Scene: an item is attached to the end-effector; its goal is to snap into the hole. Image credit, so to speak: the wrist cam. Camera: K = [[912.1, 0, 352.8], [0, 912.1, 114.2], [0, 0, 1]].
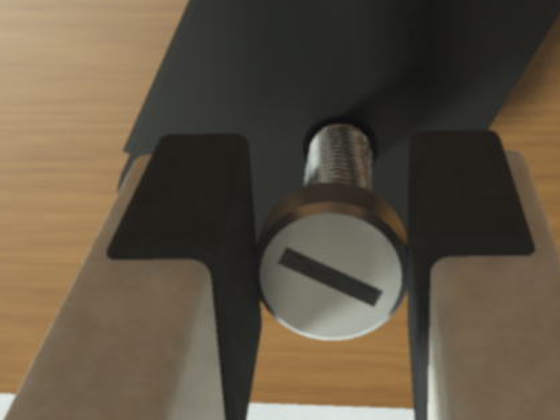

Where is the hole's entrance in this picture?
(340, 148)

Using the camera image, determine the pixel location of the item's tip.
(340, 151)

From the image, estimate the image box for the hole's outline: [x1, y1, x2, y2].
[307, 119, 373, 177]

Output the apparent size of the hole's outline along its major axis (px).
66 px

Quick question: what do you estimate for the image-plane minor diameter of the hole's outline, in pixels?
59 px

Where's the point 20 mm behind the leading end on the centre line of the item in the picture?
(335, 222)

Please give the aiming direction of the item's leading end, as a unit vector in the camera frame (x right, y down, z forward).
[0.02, -0.34, 0.94]

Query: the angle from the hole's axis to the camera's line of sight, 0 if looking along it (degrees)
26.1°

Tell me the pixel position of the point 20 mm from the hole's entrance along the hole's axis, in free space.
(336, 229)

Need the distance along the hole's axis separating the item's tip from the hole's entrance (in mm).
0.4 mm

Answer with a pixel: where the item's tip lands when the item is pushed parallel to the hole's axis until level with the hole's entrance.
(340, 149)

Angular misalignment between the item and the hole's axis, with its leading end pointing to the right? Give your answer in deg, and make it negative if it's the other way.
0.5

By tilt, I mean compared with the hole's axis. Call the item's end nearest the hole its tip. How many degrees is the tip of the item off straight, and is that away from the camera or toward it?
3.8°, away from the camera

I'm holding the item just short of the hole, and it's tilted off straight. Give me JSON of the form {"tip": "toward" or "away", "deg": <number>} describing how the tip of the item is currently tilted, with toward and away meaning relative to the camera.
{"tip": "away", "deg": 3.8}
